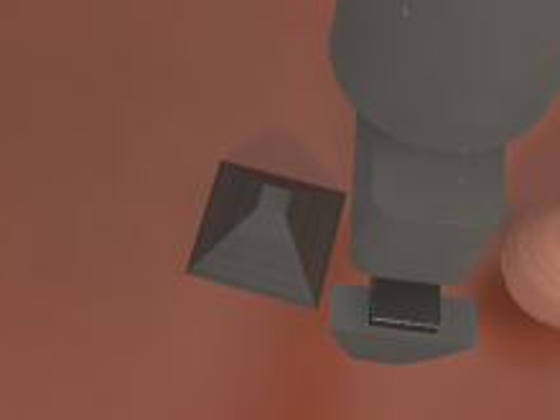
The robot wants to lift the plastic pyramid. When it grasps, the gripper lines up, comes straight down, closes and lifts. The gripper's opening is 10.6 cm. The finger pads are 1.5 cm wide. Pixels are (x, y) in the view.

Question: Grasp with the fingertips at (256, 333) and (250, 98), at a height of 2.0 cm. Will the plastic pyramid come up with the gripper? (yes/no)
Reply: no
